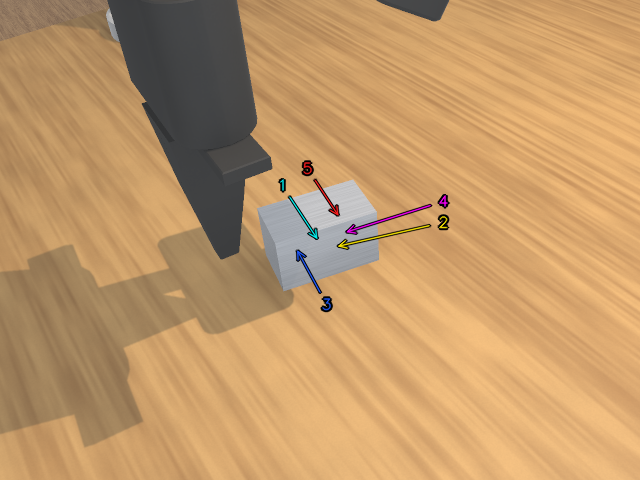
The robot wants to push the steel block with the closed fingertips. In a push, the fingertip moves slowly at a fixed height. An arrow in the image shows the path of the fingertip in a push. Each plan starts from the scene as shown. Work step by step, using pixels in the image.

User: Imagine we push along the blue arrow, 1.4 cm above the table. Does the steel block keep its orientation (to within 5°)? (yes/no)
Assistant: Center of mass: [318, 234]
Path: [320, 292] to [297, 251]
Looking along the push, its line passes 1.4 cm left of the center of mass.
Pushing on the left turns it clockwise.
Answer: no

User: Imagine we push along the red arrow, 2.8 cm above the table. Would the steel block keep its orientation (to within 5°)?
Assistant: Center of mass: [318, 234]
Path: [315, 180] to [337, 214]
Looking along the push, its line passes 1.1 cm left of the center of mass.
Pushing on the left turns it clockwise.
Answer: No
